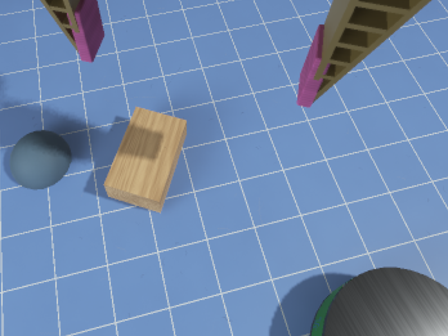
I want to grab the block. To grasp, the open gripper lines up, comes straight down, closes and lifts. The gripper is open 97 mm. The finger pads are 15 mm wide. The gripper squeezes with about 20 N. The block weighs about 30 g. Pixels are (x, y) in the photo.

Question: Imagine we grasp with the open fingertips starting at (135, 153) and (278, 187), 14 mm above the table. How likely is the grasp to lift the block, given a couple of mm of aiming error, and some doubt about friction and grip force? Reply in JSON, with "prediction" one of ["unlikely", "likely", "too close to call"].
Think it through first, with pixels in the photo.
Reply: Way in: a finger hits the block at (136, 137).
Answer: {"prediction": "unlikely"}
